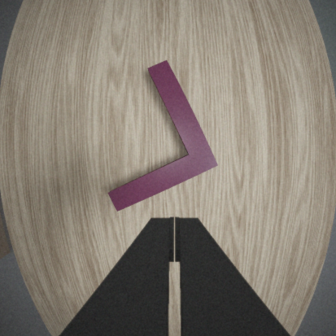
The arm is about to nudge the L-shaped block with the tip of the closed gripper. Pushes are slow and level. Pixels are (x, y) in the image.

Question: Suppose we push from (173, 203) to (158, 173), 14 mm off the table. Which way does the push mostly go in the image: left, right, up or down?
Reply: up

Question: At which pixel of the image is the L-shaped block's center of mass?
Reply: (169, 145)

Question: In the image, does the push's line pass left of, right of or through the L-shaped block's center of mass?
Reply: Left of it

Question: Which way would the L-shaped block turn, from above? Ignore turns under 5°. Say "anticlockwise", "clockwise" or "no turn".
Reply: clockwise
